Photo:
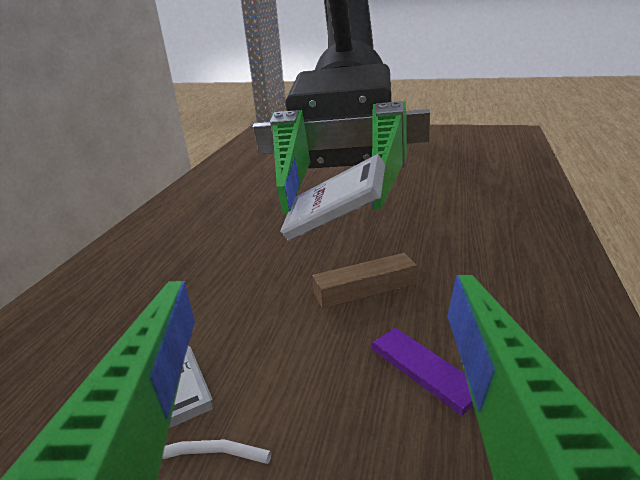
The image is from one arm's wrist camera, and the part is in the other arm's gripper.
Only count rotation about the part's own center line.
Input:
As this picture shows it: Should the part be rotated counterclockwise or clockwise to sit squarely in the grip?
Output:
Clockwise
